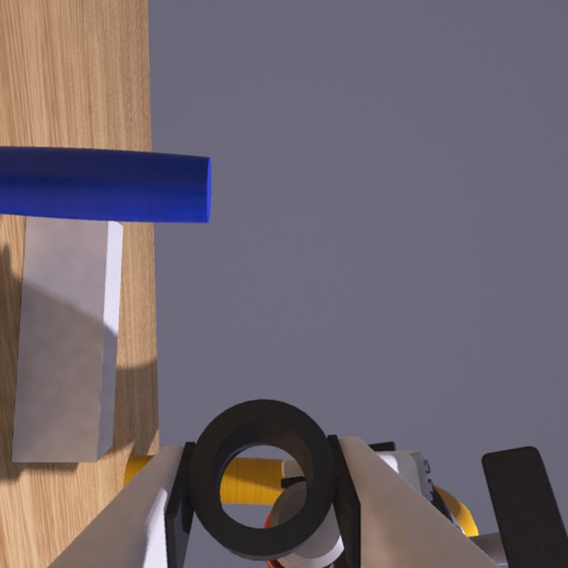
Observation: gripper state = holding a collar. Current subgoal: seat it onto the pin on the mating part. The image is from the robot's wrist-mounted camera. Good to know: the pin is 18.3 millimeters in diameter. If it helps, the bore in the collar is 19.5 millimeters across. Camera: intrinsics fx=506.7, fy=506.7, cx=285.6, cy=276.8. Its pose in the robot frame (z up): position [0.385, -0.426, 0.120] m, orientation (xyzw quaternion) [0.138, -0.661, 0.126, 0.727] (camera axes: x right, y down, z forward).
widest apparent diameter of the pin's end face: 70 px
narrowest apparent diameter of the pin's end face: 63 px
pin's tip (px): (310, 522)
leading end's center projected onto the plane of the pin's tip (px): (263, 492)
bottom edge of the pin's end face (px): (311, 558)
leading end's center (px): (263, 489)
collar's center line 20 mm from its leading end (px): (262, 472)
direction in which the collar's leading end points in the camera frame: [-0.03, 0.52, 0.85]
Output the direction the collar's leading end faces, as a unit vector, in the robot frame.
[-0.98, 0.17, 0.06]
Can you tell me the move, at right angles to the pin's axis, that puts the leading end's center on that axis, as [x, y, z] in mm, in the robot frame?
[1.8, 6.3, 10.5]
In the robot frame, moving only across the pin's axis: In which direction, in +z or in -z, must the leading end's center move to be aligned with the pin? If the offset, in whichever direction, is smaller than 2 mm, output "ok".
+z
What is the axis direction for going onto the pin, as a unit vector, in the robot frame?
[-0.98, 0.17, 0.06]
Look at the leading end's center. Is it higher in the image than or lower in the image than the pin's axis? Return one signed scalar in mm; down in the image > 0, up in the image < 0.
-6
